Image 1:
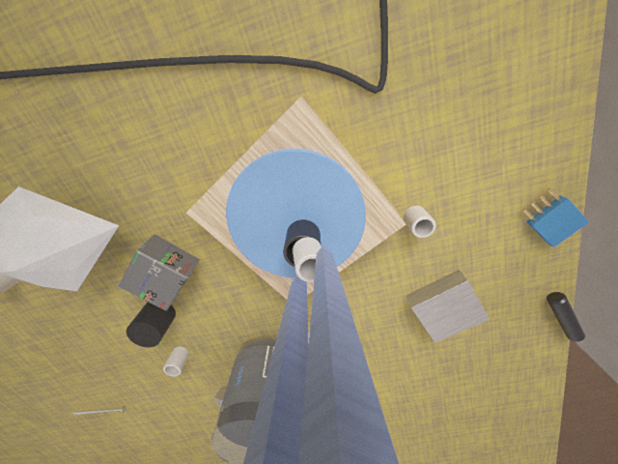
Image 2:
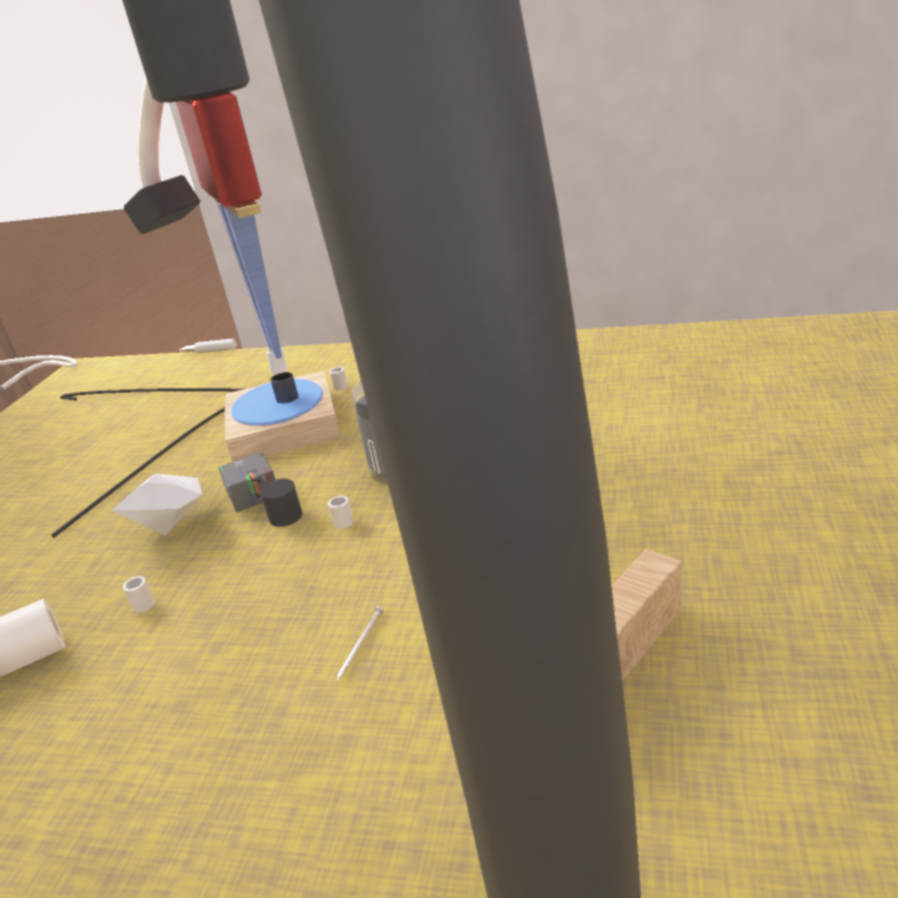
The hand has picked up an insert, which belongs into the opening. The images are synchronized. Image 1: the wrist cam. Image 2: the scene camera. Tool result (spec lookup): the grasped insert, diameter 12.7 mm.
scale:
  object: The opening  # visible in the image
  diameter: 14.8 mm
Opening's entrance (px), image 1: (302, 253)
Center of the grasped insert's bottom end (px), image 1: (307, 250)
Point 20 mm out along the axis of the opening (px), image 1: (299, 278)
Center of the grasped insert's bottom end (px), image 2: (278, 370)
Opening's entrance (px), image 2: (281, 376)
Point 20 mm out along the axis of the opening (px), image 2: (274, 352)
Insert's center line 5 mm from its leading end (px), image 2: (277, 364)
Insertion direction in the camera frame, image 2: [0.15, 0.85, 0.51]
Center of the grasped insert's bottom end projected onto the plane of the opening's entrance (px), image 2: (280, 374)
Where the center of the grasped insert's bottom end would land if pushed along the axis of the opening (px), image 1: (307, 246)

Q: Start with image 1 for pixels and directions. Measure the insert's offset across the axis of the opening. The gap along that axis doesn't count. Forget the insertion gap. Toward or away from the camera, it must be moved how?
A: Away from the camera

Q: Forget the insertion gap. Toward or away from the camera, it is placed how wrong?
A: Too much toward the camera

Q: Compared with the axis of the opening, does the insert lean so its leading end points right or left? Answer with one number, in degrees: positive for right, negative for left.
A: -7.8

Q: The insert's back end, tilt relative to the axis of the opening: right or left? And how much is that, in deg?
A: Right, 7.8 deg
